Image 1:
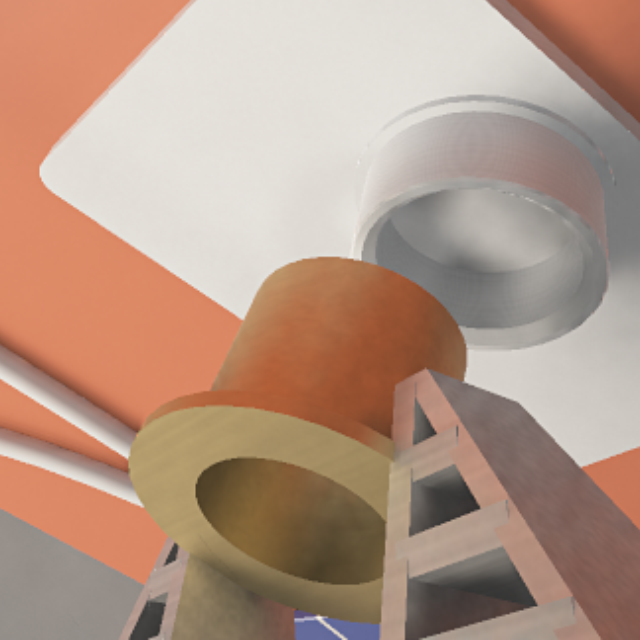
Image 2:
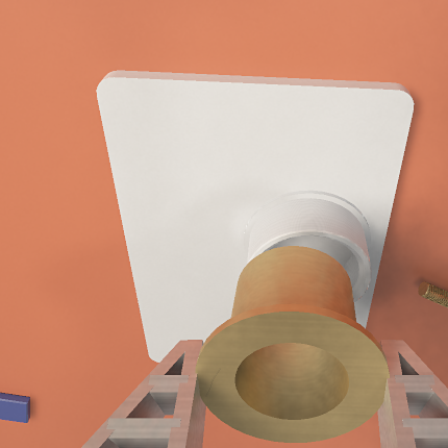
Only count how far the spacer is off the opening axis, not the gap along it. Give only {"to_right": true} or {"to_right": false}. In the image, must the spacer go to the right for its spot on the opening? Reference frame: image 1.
{"to_right": true}

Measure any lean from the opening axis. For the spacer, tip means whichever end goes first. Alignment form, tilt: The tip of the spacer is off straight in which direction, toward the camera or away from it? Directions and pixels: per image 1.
The tip is off straight by 2.5° away from the camera.

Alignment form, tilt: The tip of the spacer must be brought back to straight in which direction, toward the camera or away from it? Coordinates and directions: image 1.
The tip must be brought back 2.5° toward the camera.

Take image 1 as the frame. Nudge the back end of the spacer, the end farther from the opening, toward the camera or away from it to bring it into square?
Away from it

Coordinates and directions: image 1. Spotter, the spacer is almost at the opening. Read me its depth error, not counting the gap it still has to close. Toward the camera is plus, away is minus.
+6 mm

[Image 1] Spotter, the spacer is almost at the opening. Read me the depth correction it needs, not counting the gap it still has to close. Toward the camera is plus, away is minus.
-6 mm

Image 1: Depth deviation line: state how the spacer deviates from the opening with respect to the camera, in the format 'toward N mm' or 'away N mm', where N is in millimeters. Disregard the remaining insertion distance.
toward 6 mm

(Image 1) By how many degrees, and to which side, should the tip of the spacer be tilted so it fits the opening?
6.2° to the left
